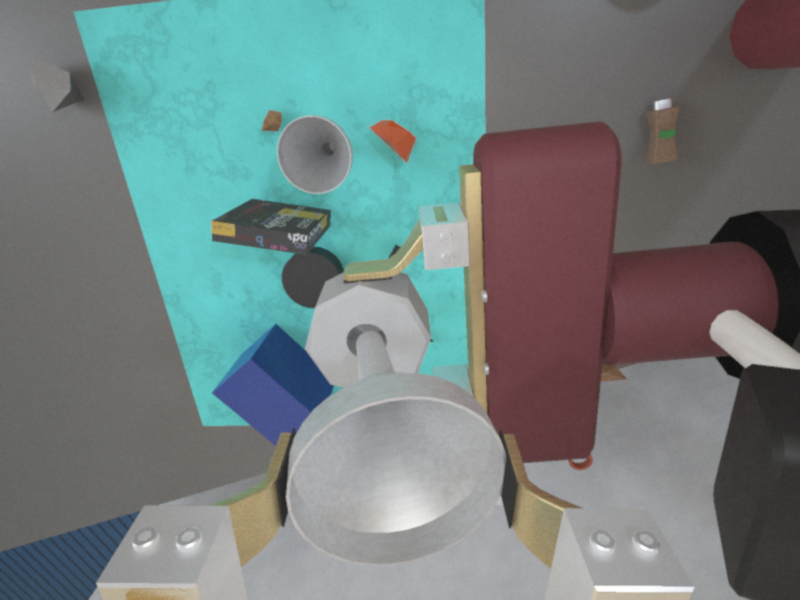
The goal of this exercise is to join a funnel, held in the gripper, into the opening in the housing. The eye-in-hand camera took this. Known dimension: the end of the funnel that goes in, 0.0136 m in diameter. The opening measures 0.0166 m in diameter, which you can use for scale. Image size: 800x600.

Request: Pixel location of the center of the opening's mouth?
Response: [366, 341]

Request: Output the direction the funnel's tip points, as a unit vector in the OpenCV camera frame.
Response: [-0.16, -0.40, 0.90]

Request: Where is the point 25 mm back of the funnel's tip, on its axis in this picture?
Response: [377, 377]

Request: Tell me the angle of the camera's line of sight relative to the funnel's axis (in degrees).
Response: 30

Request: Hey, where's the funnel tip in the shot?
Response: [369, 343]

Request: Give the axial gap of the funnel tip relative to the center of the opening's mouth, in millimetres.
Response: 3

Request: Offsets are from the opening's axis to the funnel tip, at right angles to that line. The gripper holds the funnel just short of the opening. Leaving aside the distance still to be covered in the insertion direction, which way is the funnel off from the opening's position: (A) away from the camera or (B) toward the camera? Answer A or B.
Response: B

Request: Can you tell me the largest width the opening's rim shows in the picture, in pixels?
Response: 40

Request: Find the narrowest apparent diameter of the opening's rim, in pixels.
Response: 35

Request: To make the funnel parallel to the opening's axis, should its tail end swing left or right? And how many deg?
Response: 9° left

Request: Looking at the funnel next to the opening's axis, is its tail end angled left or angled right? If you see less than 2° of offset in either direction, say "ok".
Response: Right

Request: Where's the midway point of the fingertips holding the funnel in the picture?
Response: [397, 449]

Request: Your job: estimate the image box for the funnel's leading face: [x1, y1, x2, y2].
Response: [356, 331, 383, 354]

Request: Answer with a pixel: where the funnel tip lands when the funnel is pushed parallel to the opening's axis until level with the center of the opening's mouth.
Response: [370, 339]

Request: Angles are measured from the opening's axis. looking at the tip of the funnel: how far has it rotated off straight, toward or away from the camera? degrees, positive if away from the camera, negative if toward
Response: +2°

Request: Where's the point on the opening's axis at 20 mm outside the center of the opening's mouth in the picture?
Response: [362, 368]

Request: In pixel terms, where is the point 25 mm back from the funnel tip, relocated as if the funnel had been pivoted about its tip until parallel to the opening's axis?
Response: [365, 378]

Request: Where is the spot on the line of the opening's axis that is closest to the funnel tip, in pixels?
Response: [366, 345]
